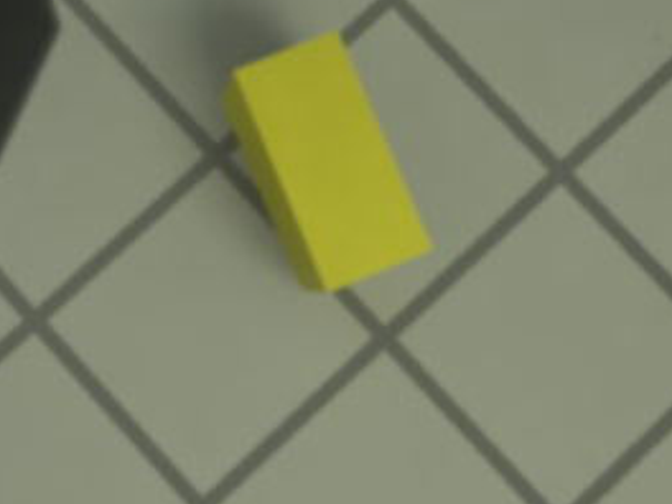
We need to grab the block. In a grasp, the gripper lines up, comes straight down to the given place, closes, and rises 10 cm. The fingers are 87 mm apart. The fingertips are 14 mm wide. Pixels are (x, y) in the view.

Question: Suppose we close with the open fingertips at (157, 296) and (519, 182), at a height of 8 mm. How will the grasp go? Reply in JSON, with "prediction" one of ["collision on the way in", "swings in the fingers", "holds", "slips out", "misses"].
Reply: {"prediction": "holds"}
